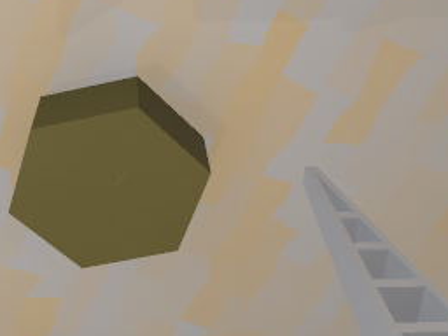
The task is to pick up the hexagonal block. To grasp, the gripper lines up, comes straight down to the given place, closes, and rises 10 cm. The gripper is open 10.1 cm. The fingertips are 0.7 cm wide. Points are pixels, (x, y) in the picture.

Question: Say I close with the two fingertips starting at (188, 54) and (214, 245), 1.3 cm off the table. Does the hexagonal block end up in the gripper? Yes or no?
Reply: No
